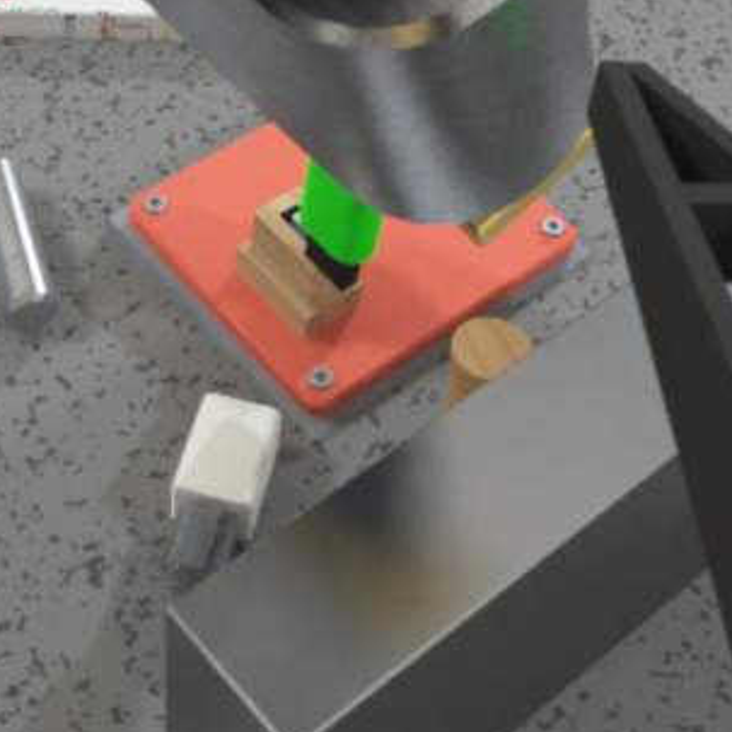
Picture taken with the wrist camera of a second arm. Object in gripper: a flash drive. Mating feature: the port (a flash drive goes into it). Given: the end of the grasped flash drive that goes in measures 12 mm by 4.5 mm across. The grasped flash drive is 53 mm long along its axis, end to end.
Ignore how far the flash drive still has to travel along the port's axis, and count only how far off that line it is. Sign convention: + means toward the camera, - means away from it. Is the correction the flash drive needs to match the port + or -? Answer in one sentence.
The correction is -.

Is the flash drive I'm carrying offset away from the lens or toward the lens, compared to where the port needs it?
It's offset toward the lens.

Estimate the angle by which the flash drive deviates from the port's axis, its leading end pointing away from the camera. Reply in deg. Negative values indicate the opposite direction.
0

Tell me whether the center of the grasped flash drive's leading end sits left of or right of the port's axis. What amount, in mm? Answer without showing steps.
6 mm right

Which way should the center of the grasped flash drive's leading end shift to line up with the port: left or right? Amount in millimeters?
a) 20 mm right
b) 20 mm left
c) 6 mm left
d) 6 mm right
c

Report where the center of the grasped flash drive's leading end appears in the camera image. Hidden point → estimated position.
(330, 269)

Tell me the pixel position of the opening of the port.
(306, 227)

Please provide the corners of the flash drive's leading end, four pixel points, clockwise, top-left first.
(303, 255), (319, 245), (357, 283), (341, 293)

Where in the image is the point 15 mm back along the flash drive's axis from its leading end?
(339, 223)

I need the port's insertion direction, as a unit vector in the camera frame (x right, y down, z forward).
[-0.03, 0.67, 0.74]

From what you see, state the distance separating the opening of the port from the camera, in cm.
34.4 cm

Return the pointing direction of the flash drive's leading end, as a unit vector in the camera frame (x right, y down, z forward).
[-0.02, 0.68, 0.73]

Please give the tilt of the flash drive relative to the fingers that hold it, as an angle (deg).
23

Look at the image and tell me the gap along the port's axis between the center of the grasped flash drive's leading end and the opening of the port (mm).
2

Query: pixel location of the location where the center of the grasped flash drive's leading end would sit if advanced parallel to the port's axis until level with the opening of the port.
(328, 276)
